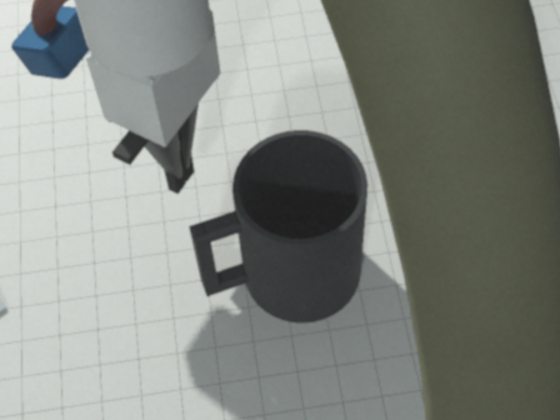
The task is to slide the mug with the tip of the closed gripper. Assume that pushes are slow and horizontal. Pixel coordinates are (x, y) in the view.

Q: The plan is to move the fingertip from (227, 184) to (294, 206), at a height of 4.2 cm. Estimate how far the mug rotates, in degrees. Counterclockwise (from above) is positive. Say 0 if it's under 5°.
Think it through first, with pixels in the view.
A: In the view, it goes mostly right.
The center of mass is at (291, 238).
The push's line passes above the center of mass.
Pushing right, above the center of mass, turns it clockwise.
Answer: -15
